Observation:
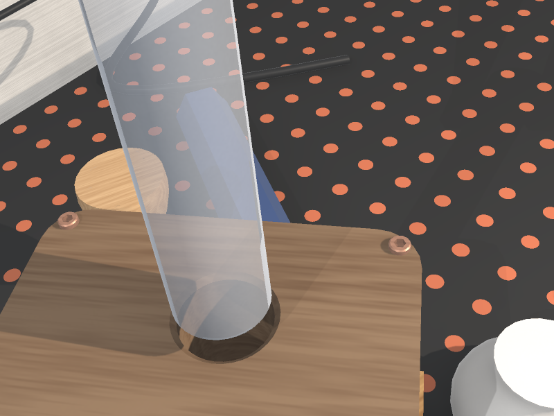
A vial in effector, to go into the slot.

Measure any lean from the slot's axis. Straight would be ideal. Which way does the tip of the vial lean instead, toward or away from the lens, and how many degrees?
Toward the lens, 2°

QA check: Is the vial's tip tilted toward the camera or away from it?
The tip is tilted 2° toward the camera.

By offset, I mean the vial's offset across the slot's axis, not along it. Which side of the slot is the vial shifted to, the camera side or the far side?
The camera side, 2.6 mm.
